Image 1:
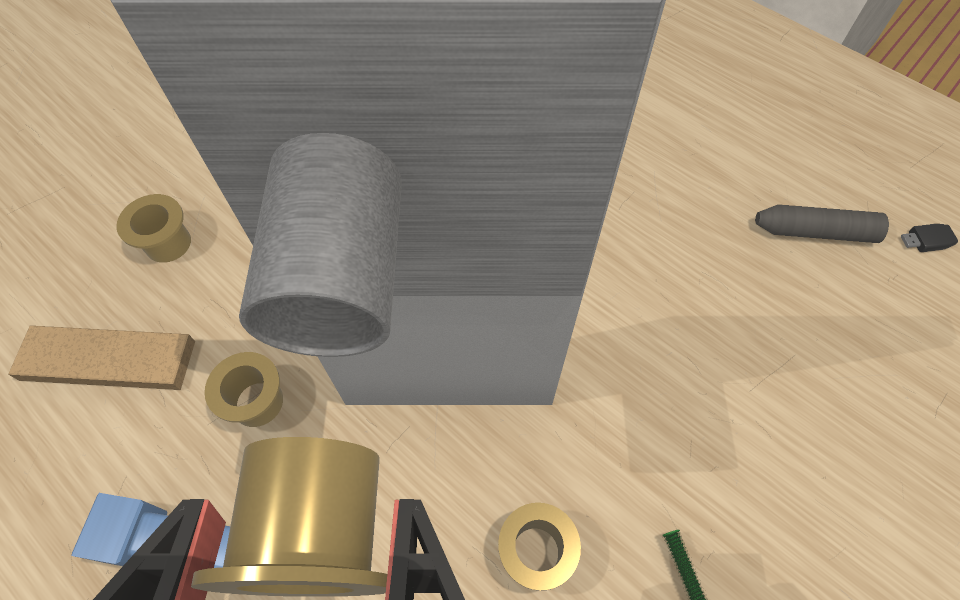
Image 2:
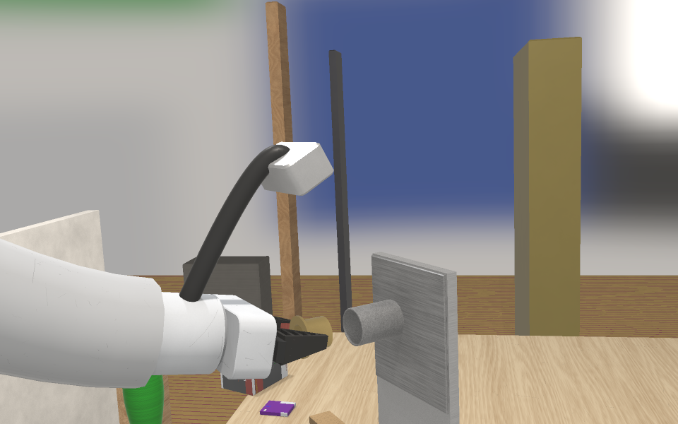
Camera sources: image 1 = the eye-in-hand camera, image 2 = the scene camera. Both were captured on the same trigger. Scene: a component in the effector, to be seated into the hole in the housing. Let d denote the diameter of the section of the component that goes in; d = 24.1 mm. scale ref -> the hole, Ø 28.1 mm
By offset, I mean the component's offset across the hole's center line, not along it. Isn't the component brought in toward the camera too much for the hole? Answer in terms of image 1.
Yes
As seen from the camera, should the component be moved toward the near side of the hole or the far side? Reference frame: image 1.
far
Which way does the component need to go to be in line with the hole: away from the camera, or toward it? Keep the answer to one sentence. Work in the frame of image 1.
It needs to go away from the camera.
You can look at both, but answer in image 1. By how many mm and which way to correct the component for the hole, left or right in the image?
2.7 mm left
